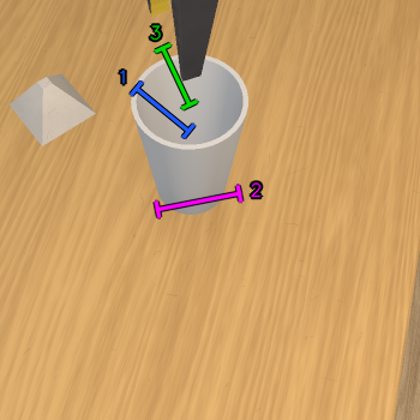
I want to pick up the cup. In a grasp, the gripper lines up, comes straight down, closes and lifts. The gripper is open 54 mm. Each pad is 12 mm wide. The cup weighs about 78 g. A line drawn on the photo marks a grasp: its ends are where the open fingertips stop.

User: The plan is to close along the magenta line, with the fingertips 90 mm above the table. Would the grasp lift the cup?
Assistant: No
